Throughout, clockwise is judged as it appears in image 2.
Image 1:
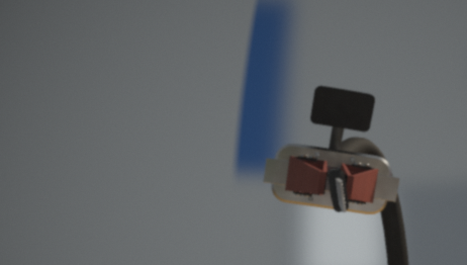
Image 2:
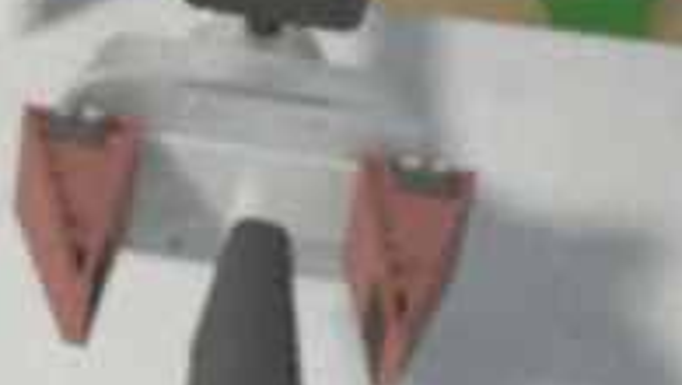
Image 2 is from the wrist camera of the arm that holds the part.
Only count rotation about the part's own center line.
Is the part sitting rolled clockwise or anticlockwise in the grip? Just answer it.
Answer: clockwise
